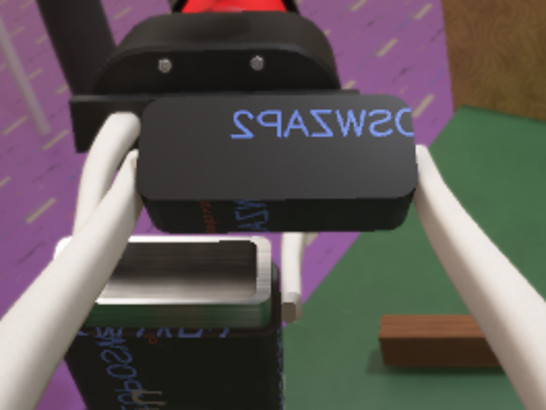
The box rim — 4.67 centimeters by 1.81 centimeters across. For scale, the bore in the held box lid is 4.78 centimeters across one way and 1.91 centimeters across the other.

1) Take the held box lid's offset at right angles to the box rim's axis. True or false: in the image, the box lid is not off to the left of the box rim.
True
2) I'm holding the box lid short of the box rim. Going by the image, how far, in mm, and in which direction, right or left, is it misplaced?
26.2 mm, right
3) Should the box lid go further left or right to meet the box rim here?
left
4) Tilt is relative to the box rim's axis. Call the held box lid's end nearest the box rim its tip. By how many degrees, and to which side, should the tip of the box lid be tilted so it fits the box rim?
3° to the left
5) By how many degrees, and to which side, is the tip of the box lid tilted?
3° to the right
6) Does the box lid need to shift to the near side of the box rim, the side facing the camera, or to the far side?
near
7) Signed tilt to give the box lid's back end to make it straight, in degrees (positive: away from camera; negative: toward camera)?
+20°
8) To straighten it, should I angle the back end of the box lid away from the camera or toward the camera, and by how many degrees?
Away from the camera, 20 degrees
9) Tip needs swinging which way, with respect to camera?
Toward the camera.
